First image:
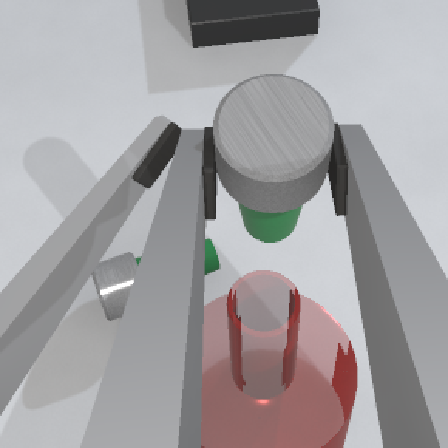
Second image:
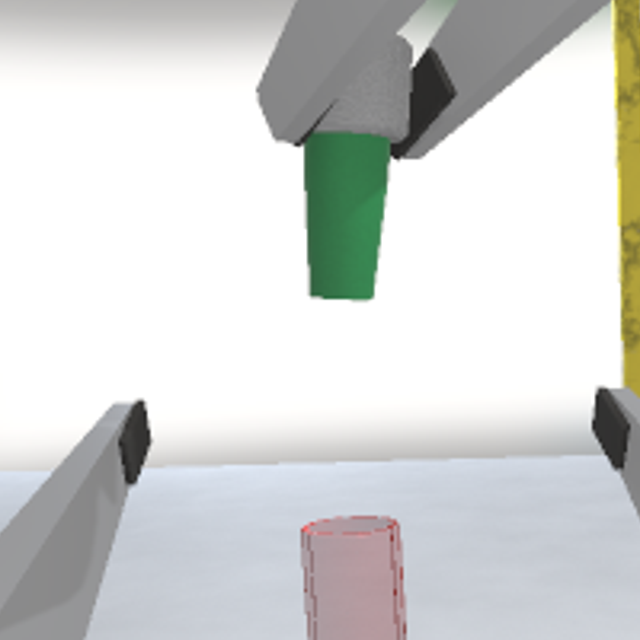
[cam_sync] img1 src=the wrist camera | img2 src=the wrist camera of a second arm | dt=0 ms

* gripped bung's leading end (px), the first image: (269, 217)
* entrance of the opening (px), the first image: (263, 302)
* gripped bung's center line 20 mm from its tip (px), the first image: (271, 179)
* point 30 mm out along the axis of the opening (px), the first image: (264, 243)
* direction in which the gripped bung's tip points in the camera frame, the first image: [-0.01, 0.39, 0.92]
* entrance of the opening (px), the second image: (350, 525)
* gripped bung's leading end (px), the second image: (341, 297)
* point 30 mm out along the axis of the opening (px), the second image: (339, 363)
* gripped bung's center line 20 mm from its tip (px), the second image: (346, 182)
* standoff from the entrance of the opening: 41.9 mm
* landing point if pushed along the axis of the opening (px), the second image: (355, 524)
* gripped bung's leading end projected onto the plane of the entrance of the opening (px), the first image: (268, 303)
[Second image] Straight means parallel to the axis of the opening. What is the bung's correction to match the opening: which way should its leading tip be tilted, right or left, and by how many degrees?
Right, 6 degrees
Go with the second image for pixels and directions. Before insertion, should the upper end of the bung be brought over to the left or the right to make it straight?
left
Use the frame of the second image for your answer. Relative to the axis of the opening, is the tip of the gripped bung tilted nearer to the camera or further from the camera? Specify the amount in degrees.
7° further
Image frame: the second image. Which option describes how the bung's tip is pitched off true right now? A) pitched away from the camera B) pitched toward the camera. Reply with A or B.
A
